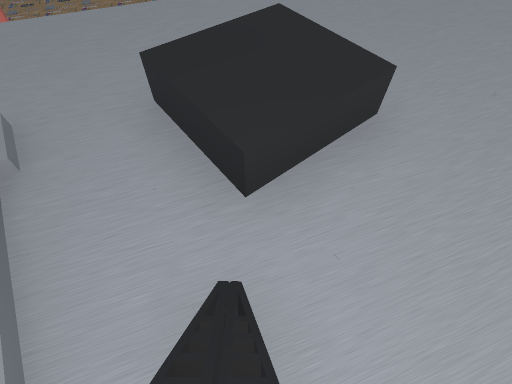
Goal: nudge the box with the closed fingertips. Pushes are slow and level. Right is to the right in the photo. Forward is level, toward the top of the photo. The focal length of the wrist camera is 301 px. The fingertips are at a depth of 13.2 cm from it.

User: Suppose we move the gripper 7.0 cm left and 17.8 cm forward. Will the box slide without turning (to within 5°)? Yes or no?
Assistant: No
